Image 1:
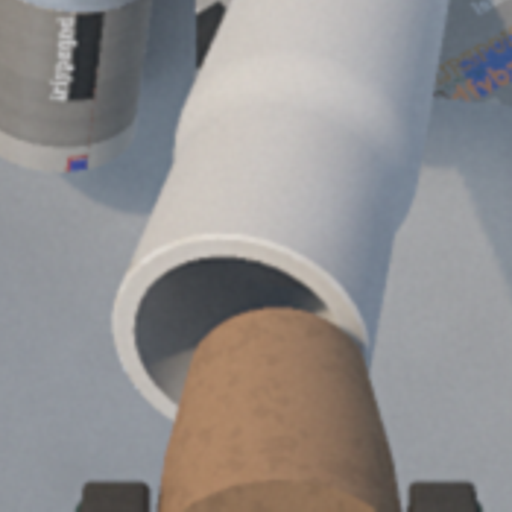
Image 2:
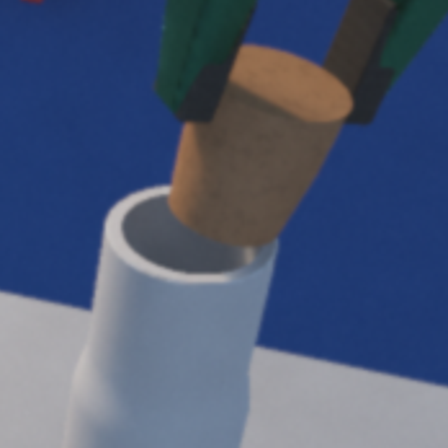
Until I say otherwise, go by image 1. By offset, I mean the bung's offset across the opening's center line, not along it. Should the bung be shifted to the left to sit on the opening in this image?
Yes
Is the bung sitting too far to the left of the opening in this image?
No
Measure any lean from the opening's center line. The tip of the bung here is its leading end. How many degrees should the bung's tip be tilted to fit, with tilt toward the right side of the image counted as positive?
11°
